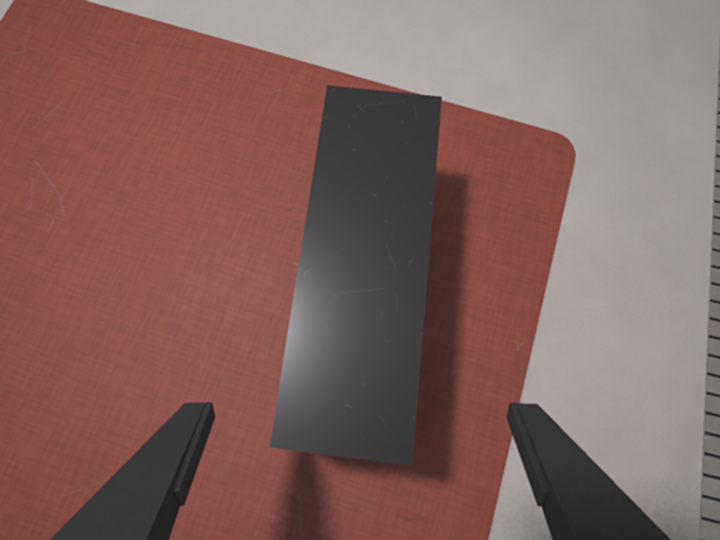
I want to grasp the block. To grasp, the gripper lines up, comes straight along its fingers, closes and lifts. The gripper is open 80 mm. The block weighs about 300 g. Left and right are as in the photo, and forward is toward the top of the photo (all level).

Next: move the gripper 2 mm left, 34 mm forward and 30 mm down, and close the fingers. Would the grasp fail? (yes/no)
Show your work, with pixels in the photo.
Open fingertips: [242, 307] and [468, 307]
Their height above the table: 46 mm
Way in: clear.
The fingers overlap it by 24 mm from their tips.
Width at the pads: 44 mm
Once gripped, the pads press on it about 5° from head-on.
Weight: about 300 g
Center of mass: [364, 277]
The pads can hold that.
Answer: no

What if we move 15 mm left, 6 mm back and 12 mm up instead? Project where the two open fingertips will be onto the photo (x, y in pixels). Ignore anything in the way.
[137, 436] and [464, 437]
